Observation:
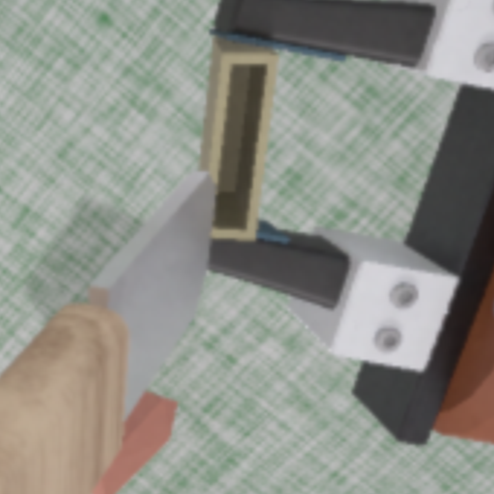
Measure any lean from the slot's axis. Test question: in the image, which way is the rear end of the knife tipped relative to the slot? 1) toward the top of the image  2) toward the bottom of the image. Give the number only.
2
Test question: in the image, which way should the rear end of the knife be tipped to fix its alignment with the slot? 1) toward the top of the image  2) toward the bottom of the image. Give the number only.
1
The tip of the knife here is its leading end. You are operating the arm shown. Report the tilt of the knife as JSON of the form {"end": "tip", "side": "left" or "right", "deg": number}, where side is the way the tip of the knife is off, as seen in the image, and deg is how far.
{"end": "tip", "side": "right", "deg": 16}
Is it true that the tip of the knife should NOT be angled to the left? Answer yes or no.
no
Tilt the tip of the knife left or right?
Left
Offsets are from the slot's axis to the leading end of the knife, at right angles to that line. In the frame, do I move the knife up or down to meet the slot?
up
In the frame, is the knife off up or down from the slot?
down
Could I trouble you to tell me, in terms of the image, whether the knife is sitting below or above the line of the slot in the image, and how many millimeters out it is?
Below, 10 mm
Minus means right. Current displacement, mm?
4 mm
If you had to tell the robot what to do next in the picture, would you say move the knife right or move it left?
I'd say move it right.
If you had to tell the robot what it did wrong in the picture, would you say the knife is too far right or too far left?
I'd say it's too far left.
